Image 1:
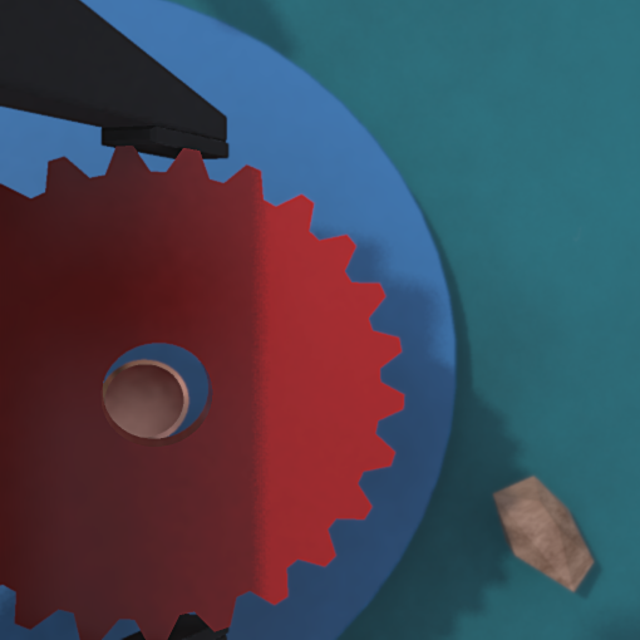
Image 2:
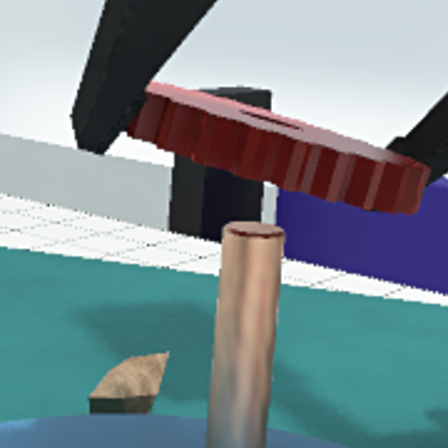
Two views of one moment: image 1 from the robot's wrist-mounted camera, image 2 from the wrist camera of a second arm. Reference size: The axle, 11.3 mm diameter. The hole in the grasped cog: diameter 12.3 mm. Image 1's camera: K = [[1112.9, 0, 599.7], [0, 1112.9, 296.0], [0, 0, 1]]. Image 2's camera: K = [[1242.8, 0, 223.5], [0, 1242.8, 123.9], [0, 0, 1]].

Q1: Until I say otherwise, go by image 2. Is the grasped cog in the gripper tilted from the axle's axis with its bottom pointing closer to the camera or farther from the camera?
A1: Closer
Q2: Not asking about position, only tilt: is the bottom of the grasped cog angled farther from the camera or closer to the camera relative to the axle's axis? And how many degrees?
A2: Closer, 3 degrees
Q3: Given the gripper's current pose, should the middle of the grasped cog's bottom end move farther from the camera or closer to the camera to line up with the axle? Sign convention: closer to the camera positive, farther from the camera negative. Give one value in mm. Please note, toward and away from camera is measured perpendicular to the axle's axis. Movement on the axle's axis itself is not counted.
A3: 0.4
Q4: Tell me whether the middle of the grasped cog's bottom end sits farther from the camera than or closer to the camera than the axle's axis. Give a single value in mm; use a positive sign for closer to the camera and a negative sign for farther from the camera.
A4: -0.4
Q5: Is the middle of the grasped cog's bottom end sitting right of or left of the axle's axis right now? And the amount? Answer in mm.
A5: Left, 0.3 mm
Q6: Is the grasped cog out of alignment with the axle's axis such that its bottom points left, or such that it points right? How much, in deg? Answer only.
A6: Left, 12 degrees
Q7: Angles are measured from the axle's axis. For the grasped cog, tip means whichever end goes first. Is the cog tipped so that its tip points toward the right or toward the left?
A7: Its tip points toward the left.
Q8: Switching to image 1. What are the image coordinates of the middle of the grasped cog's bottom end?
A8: (156, 389)
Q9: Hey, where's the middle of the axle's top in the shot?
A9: (144, 400)
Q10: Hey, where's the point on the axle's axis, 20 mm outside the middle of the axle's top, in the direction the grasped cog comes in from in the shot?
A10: (158, 380)
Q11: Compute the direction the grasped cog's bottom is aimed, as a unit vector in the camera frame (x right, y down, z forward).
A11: [-0.39, 0.00, 0.92]
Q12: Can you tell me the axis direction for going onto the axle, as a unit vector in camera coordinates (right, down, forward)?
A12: [-0.44, 0.20, 0.88]
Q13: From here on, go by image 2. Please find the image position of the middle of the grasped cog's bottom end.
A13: (258, 163)
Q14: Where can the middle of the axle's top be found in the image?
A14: (254, 227)
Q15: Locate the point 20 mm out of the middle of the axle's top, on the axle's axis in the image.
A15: (263, 117)
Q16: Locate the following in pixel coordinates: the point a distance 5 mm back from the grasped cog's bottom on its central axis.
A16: (266, 137)
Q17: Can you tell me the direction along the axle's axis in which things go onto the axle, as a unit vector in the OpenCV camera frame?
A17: [-0.08, 0.99, 0.13]
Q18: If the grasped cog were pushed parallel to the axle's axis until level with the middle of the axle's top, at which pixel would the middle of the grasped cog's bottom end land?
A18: (252, 226)
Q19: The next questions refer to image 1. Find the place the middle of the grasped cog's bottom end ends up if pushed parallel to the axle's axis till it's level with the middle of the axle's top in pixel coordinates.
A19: (148, 400)
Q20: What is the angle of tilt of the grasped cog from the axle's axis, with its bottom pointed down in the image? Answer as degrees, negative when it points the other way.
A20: -12
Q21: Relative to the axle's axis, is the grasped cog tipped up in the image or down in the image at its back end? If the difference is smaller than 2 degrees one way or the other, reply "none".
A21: Down
